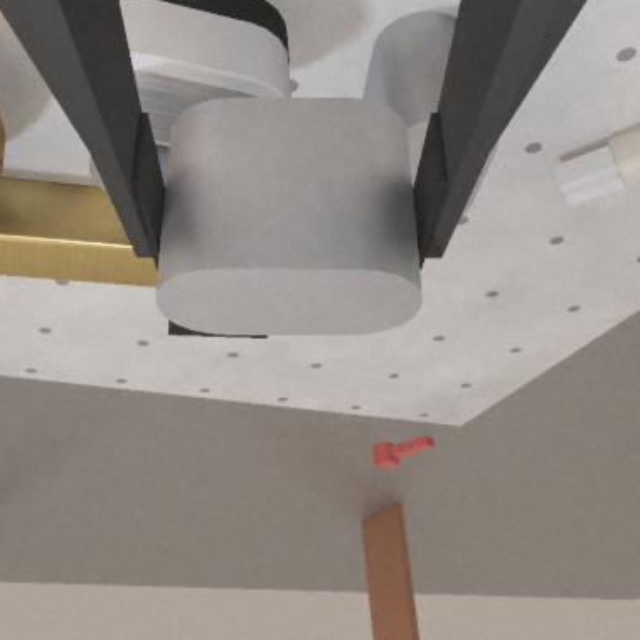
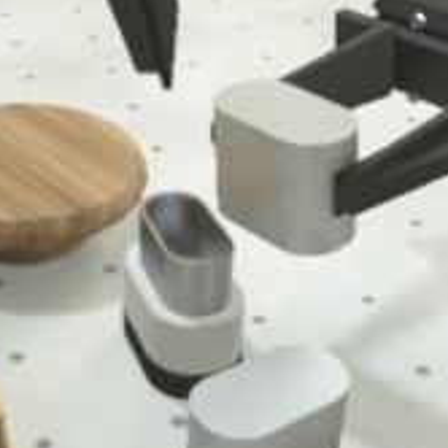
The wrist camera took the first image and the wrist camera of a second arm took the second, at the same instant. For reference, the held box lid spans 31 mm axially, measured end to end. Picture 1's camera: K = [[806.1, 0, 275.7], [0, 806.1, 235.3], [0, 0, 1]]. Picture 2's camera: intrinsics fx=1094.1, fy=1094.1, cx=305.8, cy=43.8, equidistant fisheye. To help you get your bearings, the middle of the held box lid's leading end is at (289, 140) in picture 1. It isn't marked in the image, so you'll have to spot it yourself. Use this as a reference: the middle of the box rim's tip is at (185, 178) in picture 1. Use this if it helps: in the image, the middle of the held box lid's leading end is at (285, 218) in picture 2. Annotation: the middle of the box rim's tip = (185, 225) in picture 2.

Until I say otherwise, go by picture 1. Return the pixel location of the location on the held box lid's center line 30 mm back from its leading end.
(288, 299)
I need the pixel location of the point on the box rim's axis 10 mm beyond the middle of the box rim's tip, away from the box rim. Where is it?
(184, 221)
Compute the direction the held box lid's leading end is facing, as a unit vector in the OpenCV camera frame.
[0.01, -0.86, 0.51]
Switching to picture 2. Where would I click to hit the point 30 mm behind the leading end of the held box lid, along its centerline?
(284, 113)
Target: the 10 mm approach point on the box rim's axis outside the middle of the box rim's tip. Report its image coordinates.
(187, 192)
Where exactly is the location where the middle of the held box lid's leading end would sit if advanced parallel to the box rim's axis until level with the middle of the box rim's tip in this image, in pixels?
(283, 237)
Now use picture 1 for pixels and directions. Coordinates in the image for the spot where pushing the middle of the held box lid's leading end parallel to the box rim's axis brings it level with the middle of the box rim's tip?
(287, 114)
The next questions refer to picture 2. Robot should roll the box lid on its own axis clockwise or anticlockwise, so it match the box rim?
clockwise
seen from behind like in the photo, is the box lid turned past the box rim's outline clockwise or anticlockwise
anticlockwise
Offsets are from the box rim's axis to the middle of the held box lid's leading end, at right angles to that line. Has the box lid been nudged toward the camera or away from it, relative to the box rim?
Toward it
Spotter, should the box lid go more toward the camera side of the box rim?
No
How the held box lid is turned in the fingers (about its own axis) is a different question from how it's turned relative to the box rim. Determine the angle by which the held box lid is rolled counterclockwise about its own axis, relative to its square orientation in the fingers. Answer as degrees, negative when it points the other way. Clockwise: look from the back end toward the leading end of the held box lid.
0
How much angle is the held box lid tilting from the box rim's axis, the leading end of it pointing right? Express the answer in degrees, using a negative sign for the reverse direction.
5
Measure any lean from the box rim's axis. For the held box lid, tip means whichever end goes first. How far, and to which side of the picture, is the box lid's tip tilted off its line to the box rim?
5° to the right
